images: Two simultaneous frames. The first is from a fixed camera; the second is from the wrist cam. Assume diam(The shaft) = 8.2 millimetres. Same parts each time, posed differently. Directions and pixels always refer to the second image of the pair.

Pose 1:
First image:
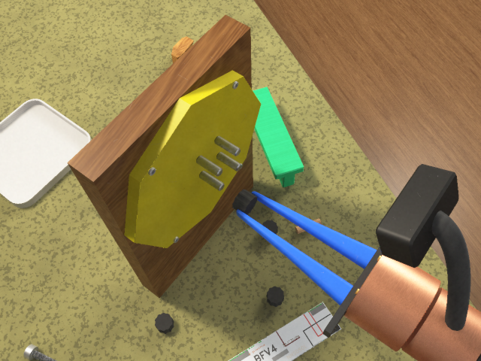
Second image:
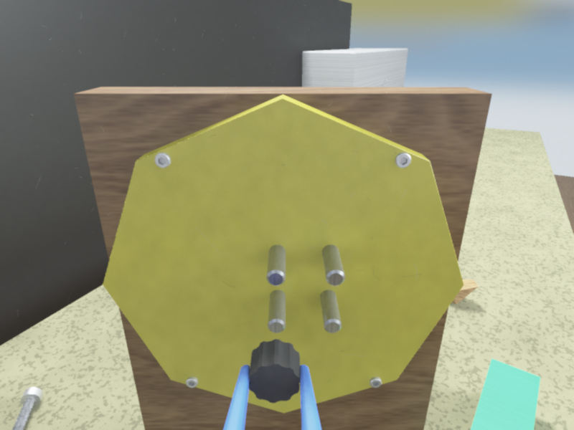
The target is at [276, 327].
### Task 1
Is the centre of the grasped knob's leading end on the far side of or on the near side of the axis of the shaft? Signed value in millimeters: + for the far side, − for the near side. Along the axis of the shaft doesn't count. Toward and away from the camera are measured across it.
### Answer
0.0
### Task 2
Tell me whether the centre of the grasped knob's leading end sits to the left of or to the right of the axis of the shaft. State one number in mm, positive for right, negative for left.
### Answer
0.0
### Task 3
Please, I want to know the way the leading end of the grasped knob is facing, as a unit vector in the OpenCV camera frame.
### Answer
[0.00, -0.40, 0.91]
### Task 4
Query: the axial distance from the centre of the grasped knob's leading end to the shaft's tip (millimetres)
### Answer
19.1

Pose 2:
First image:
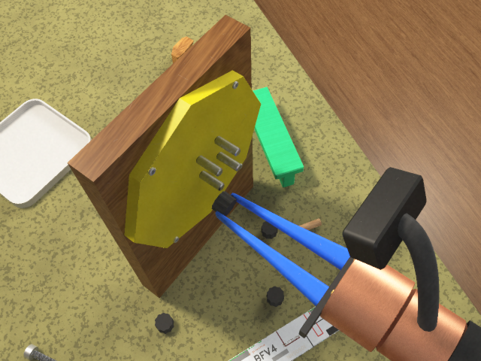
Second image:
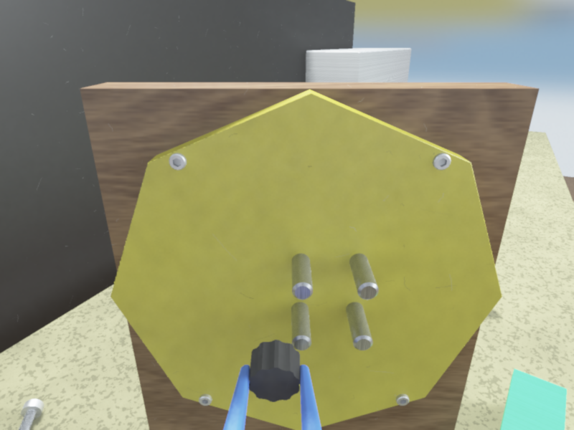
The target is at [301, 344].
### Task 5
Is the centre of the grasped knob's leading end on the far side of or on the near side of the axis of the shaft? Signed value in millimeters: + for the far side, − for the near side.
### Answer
3.1
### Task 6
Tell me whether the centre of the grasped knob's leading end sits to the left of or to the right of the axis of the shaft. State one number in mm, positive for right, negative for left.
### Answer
-10.9
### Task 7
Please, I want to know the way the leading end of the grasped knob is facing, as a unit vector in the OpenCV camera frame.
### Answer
[0.00, -0.50, 0.87]
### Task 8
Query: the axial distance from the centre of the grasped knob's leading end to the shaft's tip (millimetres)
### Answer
3.8

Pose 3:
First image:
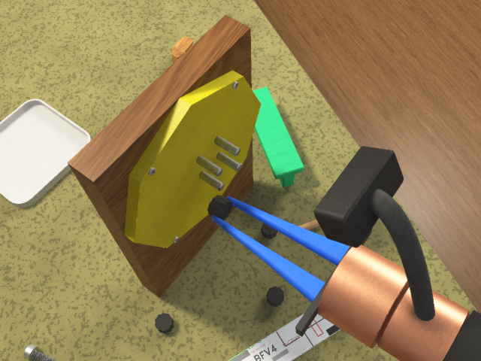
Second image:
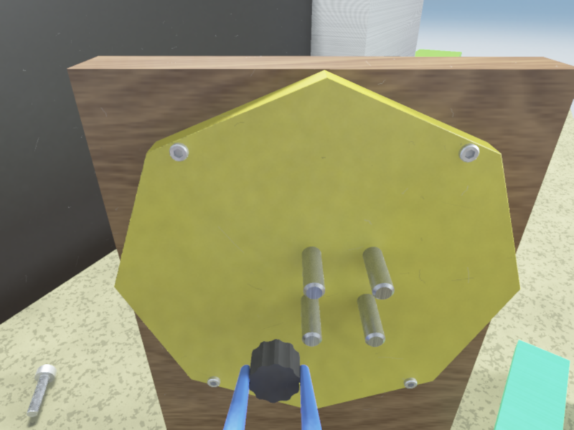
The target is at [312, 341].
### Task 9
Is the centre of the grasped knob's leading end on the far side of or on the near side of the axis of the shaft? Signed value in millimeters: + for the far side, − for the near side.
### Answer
7.9
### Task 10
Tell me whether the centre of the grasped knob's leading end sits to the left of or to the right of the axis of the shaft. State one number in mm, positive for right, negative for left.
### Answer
-15.0
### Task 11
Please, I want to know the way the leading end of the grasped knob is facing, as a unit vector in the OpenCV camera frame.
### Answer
[0.00, -0.40, 0.91]
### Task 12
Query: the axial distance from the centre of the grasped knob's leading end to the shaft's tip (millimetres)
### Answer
2.0

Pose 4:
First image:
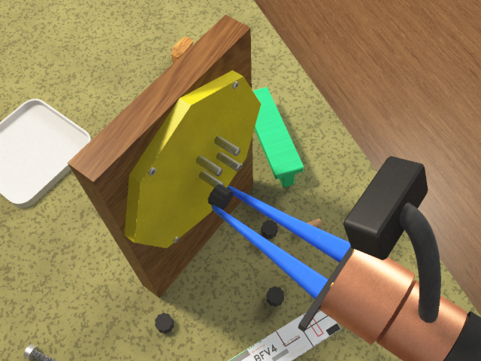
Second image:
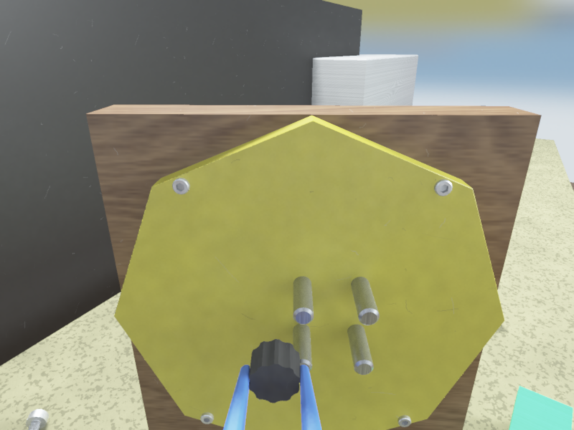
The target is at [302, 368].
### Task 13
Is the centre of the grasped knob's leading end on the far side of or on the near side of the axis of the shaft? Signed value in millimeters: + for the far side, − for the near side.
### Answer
-5.5
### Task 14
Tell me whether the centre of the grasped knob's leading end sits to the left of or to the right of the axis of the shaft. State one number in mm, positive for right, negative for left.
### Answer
-11.3
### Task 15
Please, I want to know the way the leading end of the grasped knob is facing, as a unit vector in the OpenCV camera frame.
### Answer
[0.00, -0.40, 0.91]
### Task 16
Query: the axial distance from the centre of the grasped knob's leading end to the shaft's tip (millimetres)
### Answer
0.4

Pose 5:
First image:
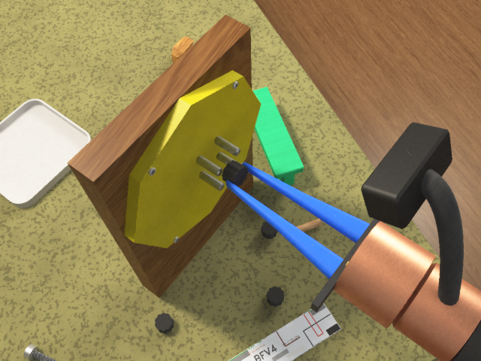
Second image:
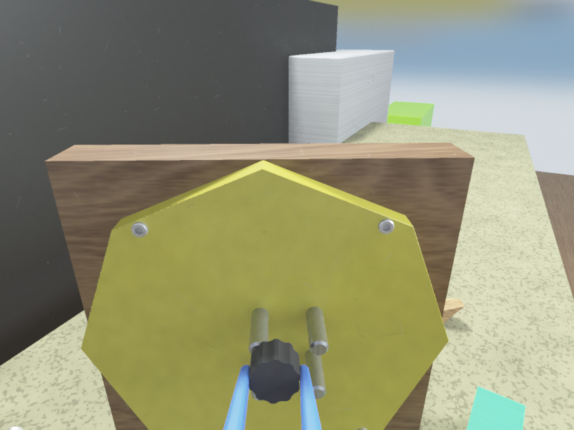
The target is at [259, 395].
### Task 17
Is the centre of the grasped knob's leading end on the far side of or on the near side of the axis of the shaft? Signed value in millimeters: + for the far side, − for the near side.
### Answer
-25.2
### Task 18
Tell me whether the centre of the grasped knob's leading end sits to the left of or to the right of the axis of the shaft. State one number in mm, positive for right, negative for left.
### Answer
6.1
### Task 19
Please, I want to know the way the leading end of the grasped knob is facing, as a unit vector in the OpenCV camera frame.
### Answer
[-0.02, -0.29, 0.96]
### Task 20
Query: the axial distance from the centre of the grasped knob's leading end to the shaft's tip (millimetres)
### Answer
4.0

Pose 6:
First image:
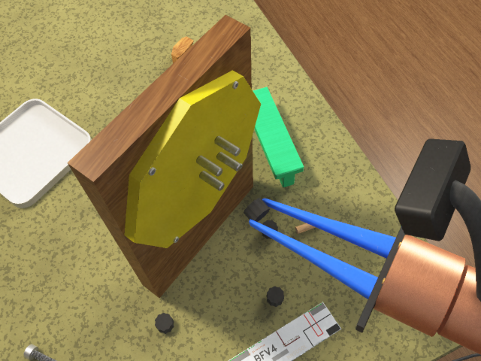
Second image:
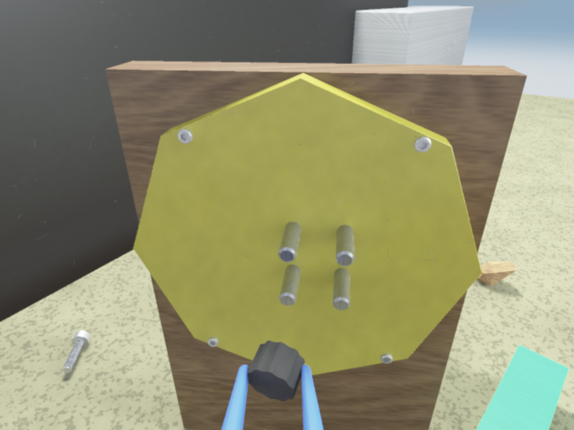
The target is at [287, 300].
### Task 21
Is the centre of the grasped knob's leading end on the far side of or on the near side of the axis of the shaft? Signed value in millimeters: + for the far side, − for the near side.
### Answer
1.2
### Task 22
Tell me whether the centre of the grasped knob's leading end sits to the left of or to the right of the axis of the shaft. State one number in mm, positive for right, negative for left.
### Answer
2.1
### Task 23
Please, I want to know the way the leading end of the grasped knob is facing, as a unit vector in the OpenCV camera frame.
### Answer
[0.34, -0.59, 0.74]
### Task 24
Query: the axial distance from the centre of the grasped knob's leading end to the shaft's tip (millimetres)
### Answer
32.1
